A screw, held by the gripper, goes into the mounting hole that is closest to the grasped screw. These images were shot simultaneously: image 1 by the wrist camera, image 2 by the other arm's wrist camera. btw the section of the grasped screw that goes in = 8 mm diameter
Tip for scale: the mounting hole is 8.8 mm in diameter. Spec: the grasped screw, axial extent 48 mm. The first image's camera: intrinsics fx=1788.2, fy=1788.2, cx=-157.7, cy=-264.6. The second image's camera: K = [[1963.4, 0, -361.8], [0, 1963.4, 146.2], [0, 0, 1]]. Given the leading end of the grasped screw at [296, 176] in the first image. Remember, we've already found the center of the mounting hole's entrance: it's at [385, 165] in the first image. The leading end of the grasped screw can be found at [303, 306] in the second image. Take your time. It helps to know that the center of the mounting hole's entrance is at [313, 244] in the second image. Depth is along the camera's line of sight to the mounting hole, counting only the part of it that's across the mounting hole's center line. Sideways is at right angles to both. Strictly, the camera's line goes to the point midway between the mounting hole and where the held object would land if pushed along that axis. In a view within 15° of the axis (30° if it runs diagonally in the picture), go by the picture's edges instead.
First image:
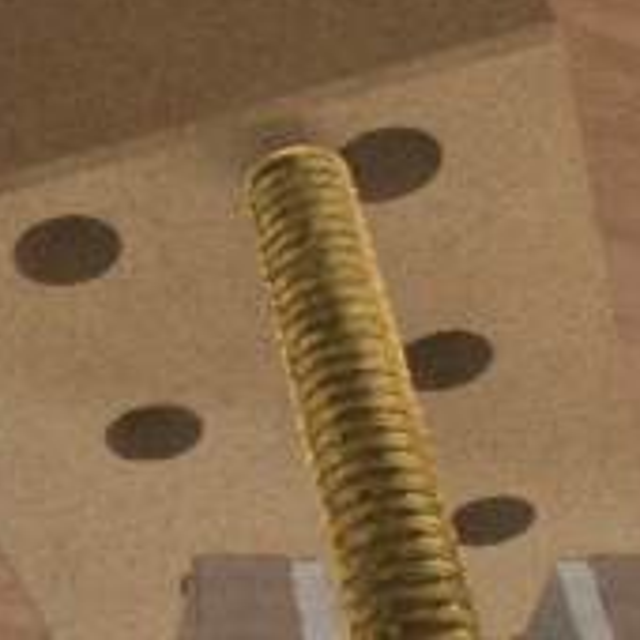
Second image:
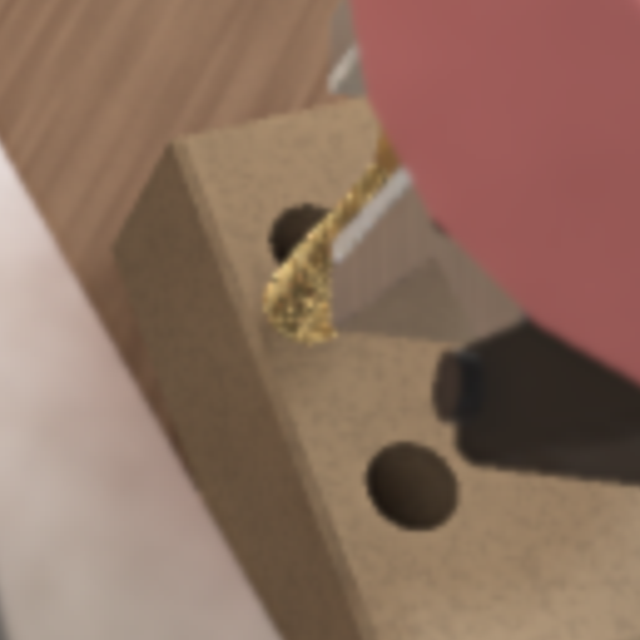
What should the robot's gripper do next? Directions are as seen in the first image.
Swing the screw's tail end 2° right, pivoting on its tip. Move the screw 0.7 cm right and 0.4 cm away from the camera. Then push it straight in.
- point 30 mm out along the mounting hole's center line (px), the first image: [523, 537]
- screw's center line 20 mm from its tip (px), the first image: [358, 416]
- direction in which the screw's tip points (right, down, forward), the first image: [0.00, -0.59, 0.81]
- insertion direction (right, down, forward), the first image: [-0.05, -0.59, 0.81]
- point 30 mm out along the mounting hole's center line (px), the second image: [417, 112]
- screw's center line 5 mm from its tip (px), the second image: [318, 290]
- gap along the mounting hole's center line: 0.2 cm
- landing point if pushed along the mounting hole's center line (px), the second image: [296, 314]
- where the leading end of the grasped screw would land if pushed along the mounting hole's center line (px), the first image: [288, 153]
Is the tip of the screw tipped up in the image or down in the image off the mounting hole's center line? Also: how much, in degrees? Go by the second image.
3° up
